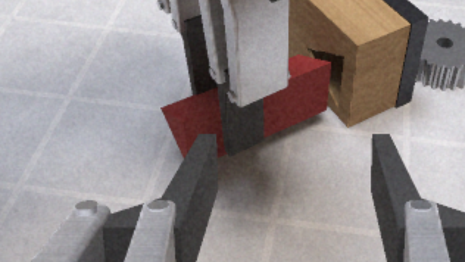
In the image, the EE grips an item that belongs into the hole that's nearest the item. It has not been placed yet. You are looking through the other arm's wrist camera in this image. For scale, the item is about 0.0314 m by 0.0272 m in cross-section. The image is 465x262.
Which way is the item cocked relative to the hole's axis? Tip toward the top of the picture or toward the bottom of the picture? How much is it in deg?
0°
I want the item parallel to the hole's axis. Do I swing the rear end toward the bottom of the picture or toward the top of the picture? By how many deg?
0°
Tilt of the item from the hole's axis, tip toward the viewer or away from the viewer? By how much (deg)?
0°
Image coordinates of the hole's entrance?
(329, 71)
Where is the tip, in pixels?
(318, 75)
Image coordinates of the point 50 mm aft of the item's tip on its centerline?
(225, 113)
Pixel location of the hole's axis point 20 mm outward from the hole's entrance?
(294, 85)
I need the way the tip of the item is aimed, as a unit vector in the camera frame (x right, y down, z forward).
[0.84, -0.34, 0.42]
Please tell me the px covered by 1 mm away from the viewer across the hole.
0.9
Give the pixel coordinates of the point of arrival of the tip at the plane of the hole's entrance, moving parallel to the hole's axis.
(329, 71)
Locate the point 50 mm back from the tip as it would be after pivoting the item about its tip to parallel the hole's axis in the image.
(225, 114)
